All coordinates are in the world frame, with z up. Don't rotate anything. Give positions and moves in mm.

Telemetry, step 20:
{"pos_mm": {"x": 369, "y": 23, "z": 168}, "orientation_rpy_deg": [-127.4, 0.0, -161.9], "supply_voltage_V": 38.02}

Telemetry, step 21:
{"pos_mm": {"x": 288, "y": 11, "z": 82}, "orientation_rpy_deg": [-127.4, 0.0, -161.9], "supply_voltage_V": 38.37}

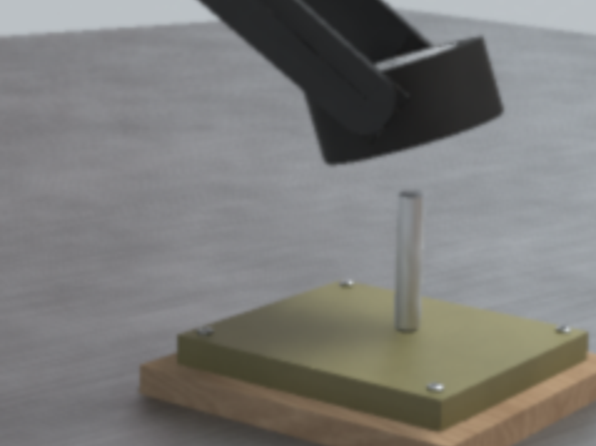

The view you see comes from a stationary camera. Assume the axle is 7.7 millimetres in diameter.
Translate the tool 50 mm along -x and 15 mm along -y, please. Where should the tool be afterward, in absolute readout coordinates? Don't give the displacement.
{"x": 238, "y": -4, "z": 82}

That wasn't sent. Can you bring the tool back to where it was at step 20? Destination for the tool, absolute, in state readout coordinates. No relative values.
{"x": 369, "y": 23, "z": 168}
